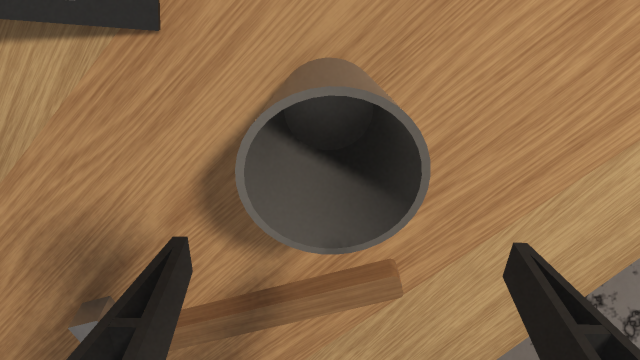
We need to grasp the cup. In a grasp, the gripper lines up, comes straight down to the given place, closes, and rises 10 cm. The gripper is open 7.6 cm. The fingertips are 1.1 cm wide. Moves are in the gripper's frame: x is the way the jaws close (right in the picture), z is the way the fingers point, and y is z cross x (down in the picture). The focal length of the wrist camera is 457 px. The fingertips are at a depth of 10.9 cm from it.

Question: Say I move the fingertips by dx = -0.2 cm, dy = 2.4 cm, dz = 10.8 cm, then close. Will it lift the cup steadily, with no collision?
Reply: No
